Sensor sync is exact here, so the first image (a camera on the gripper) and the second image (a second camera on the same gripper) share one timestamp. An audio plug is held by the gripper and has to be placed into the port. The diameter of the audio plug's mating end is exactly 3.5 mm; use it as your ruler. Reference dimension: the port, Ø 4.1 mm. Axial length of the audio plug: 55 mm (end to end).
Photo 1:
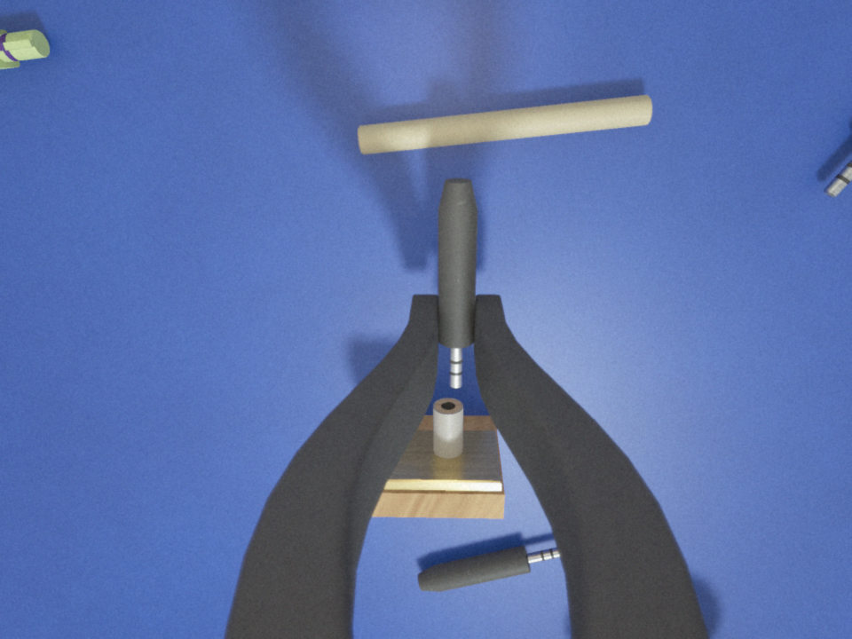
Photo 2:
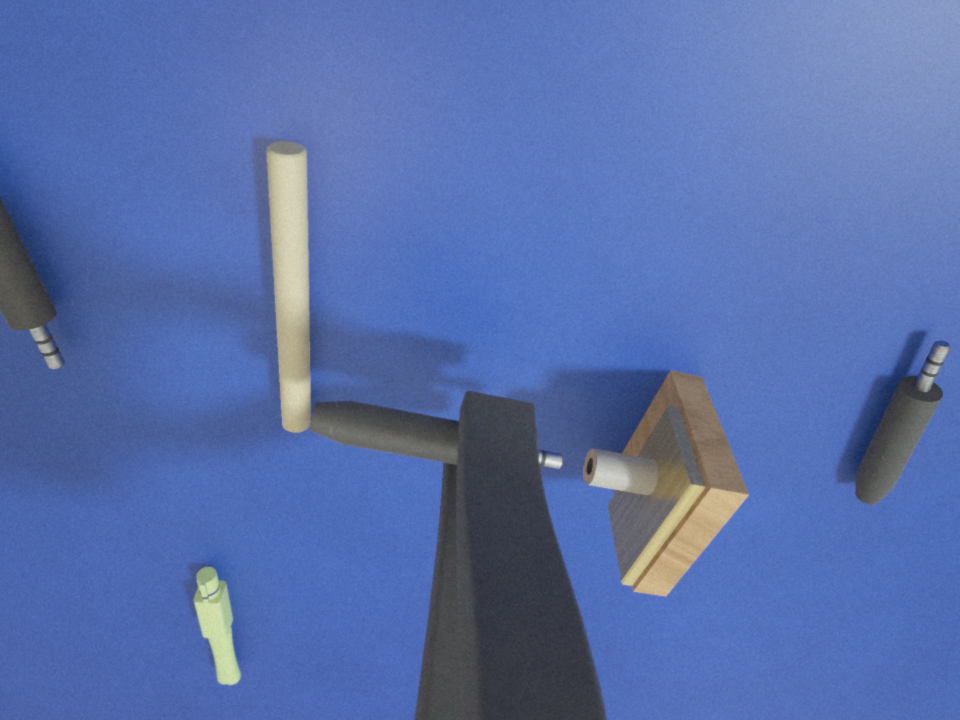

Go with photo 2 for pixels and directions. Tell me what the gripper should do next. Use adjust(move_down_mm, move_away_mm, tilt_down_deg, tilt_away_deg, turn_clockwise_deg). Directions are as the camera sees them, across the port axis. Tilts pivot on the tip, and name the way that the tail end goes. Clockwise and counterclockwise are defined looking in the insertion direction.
adjust(-0.1, 2.9, 0, 0, 0)
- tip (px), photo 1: (455, 386)
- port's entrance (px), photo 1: (448, 406)
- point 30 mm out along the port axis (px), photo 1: (448, 308)
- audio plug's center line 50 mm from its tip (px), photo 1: (457, 203)
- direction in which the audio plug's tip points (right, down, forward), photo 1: [0.01, 0.91, 0.42]
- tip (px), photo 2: (561, 461)
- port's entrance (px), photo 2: (589, 466)
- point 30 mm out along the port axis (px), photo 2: (464, 443)
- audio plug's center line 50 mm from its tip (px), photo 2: (338, 421)
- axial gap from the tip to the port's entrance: 7.8 mm
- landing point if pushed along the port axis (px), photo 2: (594, 467)
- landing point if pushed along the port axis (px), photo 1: (455, 410)

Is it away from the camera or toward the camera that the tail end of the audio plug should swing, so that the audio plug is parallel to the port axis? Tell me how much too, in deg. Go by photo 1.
0°
